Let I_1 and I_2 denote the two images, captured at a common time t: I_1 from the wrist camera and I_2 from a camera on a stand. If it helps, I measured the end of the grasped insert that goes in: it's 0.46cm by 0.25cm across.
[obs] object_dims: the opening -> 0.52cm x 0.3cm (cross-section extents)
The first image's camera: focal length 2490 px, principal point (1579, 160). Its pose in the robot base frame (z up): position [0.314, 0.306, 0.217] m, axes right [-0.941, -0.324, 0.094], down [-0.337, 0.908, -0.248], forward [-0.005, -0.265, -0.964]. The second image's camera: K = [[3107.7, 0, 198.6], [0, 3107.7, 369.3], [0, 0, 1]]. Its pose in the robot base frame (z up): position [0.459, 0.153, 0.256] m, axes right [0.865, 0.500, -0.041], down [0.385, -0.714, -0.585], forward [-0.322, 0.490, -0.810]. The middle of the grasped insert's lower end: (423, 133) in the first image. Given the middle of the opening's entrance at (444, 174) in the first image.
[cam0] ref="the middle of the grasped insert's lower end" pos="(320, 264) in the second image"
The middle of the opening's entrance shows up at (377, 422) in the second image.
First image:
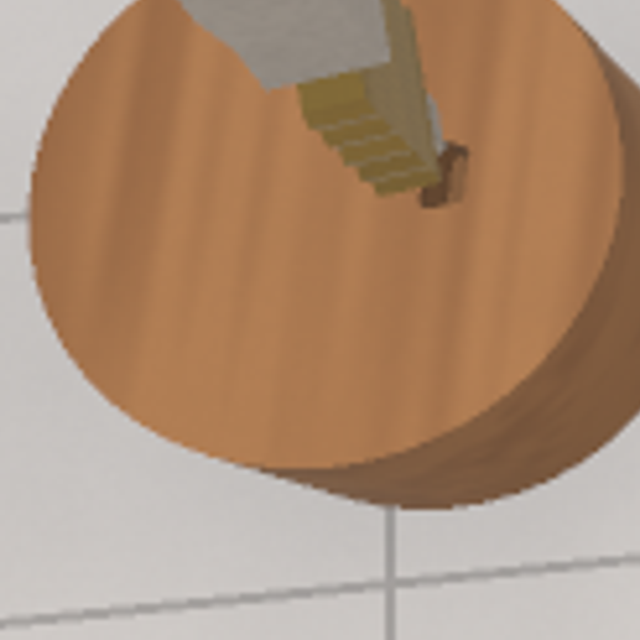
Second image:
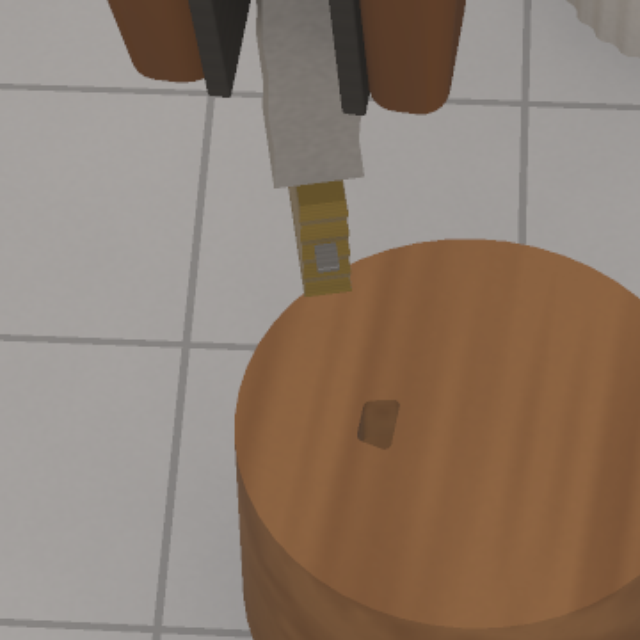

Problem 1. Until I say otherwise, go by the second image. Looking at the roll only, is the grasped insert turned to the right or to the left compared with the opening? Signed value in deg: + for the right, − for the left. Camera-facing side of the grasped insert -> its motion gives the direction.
18

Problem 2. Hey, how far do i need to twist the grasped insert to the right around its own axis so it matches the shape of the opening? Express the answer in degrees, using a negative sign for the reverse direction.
-18

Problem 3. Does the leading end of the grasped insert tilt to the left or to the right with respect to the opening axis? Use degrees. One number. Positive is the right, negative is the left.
1

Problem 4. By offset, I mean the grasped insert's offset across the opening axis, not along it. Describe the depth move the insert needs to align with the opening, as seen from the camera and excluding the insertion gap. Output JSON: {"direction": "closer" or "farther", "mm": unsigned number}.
{"direction": "closer", "mm": 3}

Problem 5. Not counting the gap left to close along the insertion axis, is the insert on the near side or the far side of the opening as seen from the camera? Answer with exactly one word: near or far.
far

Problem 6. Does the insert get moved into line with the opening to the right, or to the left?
right

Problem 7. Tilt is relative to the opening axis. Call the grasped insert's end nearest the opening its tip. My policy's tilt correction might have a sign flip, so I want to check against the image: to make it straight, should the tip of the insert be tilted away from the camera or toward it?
The tip should be tilted toward the camera.

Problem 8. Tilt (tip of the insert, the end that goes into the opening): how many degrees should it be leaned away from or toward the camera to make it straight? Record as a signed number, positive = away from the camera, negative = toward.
-7°
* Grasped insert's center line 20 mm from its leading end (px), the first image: (305, 3)
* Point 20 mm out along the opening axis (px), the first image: (335, 97)
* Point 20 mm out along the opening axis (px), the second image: (379, 279)
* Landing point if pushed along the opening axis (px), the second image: (322, 397)
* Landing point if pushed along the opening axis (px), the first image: (515, 201)
